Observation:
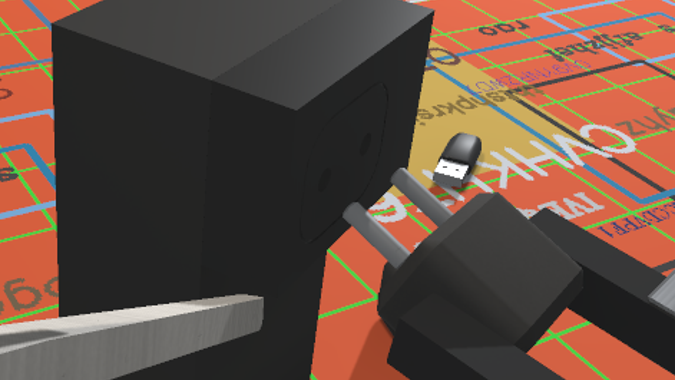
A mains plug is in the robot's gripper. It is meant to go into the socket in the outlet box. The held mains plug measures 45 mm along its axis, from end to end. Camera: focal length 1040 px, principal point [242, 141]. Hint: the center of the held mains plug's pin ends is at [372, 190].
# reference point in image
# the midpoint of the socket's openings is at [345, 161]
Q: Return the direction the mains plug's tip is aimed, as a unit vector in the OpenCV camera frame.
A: [-0.69, -0.67, 0.27]
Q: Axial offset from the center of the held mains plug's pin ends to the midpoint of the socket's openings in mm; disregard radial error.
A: 7.8 mm
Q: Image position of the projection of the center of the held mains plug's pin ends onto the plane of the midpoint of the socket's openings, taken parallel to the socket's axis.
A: [340, 177]
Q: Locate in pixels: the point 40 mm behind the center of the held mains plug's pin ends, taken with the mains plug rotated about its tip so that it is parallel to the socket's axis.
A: [554, 259]
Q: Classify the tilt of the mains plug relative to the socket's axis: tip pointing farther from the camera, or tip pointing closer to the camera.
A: closer
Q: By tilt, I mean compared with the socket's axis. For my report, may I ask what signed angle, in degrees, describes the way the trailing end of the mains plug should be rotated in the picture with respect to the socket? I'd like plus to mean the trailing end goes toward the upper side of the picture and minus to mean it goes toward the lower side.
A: +23°
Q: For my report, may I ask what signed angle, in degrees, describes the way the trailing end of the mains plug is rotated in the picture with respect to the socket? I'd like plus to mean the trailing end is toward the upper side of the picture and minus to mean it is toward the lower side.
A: -23°
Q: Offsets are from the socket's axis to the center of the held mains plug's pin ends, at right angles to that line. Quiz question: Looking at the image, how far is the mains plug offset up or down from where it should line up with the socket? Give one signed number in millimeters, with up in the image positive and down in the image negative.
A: -3.7 mm
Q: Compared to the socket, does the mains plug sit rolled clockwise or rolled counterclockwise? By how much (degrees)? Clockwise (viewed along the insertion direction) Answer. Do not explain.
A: counterclockwise, 1°
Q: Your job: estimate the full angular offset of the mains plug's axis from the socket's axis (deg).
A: 24°
